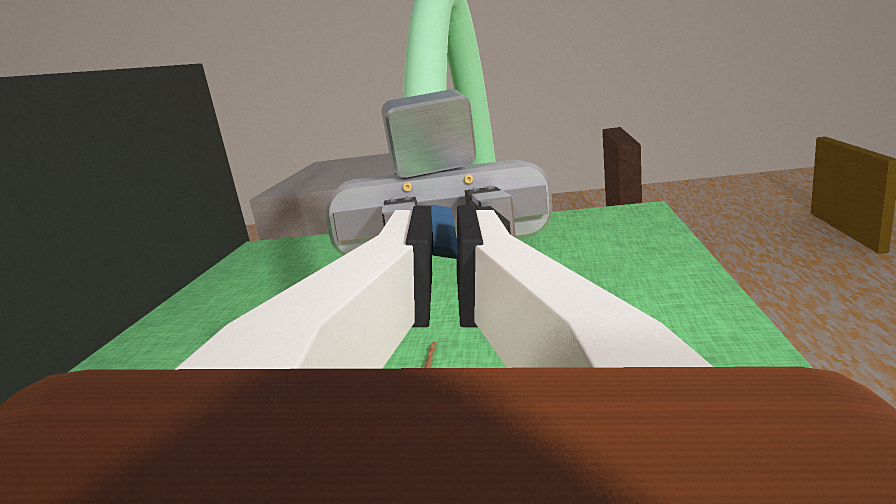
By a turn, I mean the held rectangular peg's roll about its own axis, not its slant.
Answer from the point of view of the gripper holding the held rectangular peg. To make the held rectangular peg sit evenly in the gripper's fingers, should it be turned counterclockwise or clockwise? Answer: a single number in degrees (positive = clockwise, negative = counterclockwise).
-10

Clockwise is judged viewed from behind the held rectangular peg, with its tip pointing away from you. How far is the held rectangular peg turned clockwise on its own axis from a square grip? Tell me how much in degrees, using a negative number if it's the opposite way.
10

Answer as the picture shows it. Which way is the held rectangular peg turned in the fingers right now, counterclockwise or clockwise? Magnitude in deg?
clockwise, 10°

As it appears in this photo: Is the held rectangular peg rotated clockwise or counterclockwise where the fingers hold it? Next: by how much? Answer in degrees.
clockwise, 10°
